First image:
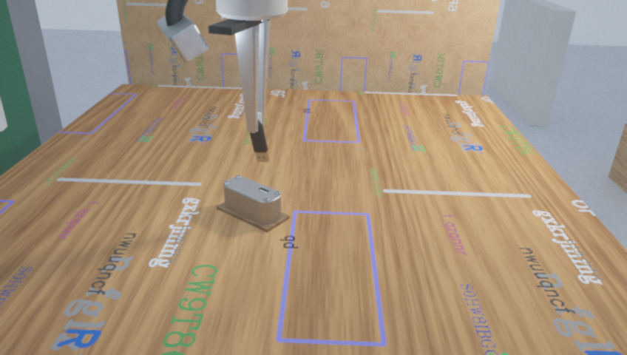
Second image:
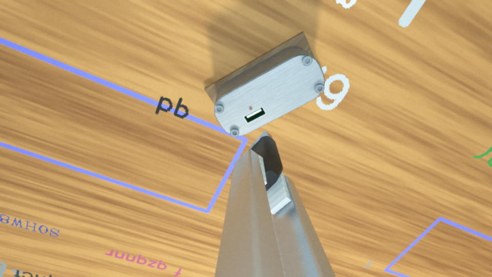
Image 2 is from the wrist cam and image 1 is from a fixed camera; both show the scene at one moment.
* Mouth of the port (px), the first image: (263, 190)
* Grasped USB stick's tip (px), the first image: (263, 161)
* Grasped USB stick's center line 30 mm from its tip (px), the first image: (257, 134)
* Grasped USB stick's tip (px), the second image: (260, 141)
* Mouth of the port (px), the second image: (254, 115)
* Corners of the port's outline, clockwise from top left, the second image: (243, 116), (262, 107), (265, 113), (247, 123)
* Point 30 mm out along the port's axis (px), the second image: (258, 138)
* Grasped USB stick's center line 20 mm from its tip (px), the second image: (262, 155)
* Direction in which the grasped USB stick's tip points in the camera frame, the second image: [0.01, -0.29, 0.96]
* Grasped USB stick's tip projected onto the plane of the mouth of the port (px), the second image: (256, 115)
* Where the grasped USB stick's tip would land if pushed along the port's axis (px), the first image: (264, 189)
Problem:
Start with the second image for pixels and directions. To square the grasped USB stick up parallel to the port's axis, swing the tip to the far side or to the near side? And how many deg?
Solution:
Near side, 11°
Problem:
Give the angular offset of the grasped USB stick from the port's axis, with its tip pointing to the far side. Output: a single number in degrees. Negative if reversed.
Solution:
11
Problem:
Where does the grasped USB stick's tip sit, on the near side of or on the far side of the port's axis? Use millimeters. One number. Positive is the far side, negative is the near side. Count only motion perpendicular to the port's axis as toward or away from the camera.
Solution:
0.6
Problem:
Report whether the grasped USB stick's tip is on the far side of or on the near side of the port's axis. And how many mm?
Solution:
Far side, 0.6 mm
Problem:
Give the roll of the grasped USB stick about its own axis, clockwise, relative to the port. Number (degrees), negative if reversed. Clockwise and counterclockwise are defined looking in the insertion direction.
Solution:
-19
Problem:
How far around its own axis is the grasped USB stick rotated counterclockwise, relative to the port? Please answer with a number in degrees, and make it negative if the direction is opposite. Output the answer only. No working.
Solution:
19
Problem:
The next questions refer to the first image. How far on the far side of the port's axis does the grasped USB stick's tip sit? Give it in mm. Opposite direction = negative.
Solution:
0.9
